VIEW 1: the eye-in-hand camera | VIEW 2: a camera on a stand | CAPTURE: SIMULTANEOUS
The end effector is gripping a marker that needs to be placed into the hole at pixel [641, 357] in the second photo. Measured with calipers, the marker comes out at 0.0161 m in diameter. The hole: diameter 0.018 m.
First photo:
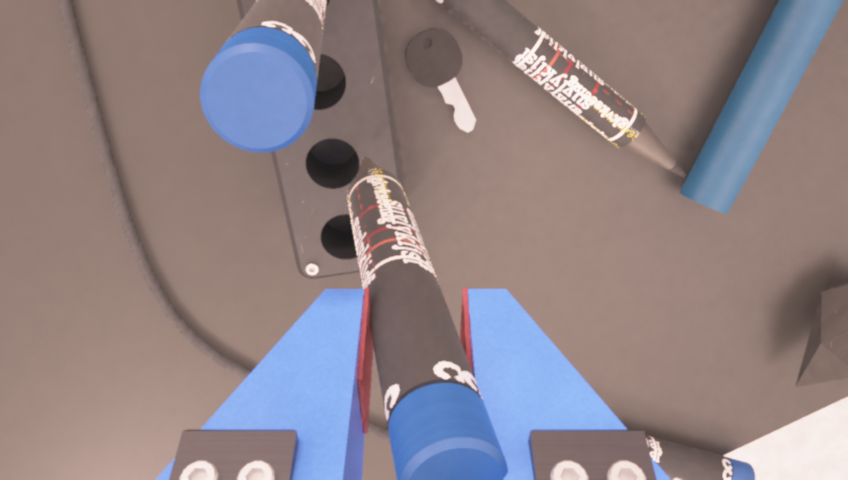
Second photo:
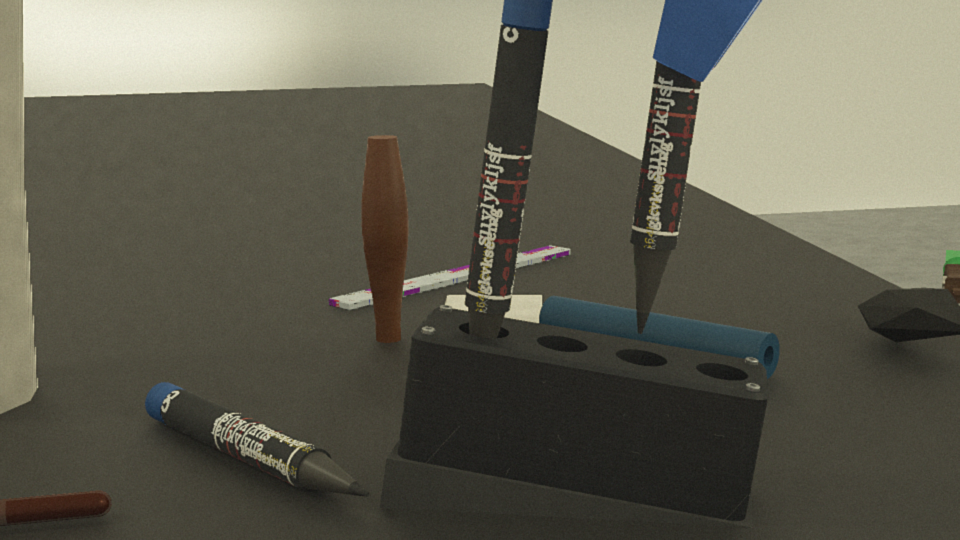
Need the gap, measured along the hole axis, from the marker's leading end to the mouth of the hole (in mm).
5.4

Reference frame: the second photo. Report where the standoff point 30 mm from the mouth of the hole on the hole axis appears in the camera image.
[655, 273]

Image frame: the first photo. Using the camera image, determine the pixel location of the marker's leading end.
[365, 159]

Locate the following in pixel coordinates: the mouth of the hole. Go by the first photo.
[332, 164]

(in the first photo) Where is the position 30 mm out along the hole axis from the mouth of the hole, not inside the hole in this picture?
[331, 200]

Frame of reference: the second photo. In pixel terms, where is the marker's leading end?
[639, 333]

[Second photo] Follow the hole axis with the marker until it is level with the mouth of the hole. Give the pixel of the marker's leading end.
[637, 347]

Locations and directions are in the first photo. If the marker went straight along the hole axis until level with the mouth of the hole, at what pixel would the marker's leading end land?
[365, 153]

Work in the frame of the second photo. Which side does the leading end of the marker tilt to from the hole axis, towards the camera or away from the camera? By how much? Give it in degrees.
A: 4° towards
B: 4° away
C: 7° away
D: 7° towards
A

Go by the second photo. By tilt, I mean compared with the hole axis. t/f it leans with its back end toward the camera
false

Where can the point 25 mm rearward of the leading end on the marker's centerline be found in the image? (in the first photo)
[373, 186]

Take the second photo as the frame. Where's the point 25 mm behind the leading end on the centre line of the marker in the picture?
[650, 263]

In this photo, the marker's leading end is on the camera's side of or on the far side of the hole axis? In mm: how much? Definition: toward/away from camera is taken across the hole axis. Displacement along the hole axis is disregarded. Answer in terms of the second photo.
11.2 mm to the far side

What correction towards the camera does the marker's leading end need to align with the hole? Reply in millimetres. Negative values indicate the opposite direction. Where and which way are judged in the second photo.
+11.2

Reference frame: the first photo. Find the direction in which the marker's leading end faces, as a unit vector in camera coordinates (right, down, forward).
[-0.17, -0.43, 0.89]

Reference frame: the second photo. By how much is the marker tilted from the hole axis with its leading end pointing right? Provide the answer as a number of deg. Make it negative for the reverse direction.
+1

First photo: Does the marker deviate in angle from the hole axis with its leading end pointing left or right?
Left
